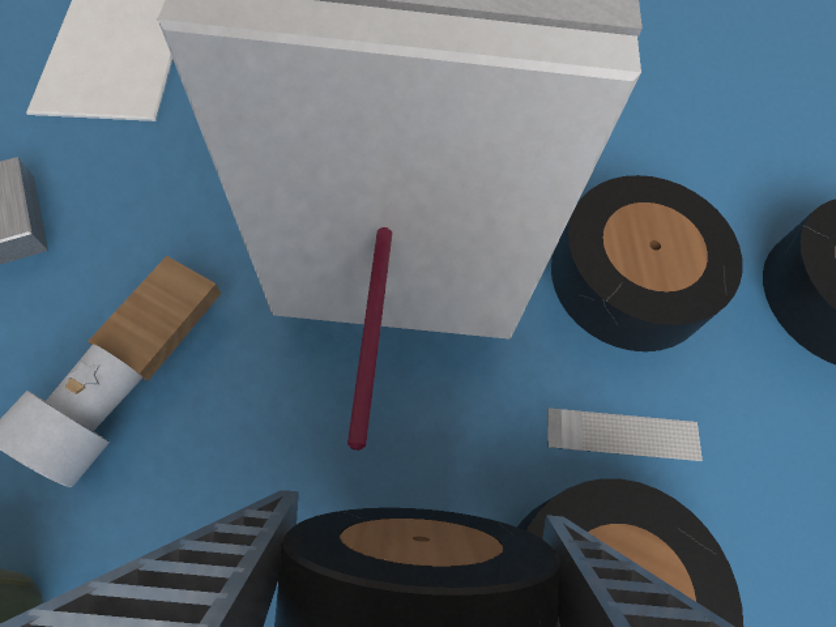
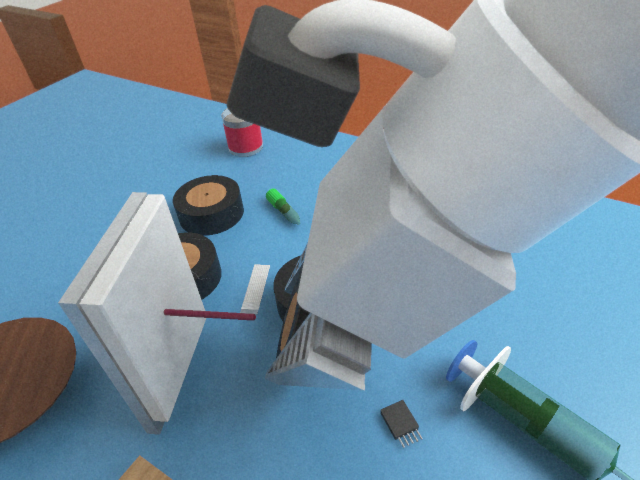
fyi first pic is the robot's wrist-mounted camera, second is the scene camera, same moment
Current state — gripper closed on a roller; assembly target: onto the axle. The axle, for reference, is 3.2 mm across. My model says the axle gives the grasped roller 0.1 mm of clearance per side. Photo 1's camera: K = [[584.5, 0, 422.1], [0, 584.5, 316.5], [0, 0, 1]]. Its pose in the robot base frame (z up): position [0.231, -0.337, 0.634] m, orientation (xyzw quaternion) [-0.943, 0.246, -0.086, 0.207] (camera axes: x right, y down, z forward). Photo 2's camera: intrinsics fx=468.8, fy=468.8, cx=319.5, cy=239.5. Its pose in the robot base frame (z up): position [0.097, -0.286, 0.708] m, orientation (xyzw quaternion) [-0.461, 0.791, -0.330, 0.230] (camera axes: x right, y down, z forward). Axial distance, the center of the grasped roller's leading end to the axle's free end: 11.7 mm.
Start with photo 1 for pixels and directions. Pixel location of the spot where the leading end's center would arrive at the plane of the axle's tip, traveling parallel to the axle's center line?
(426,477)
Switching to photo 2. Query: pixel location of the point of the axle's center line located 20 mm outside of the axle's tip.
(297,319)
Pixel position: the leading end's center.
(288,321)
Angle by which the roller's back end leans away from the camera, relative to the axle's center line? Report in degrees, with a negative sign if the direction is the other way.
+17
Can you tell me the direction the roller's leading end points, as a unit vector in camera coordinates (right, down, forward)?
[-0.95, -0.27, -0.14]
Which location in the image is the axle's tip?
(255,317)
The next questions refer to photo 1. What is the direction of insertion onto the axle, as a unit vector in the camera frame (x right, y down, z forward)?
[0.08, -0.90, 0.44]
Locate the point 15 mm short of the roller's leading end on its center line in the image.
(415,619)
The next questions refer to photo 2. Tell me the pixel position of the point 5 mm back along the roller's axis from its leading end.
(298,323)
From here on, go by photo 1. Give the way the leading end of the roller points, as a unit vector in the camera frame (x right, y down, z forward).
[0.07, -0.99, 0.10]
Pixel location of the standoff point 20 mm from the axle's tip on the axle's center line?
(339,575)
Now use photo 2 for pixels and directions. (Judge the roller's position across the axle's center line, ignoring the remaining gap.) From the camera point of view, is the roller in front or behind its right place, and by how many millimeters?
Behind, 24 mm
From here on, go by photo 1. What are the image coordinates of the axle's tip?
(356,449)
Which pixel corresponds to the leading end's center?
(421,538)
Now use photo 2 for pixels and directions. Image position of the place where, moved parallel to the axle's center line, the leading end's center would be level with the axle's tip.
(266,320)
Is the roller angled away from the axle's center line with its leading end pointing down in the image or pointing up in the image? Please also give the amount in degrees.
up, 11 degrees
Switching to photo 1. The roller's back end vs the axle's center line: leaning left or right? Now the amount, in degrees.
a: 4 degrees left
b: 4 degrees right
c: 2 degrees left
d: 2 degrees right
d
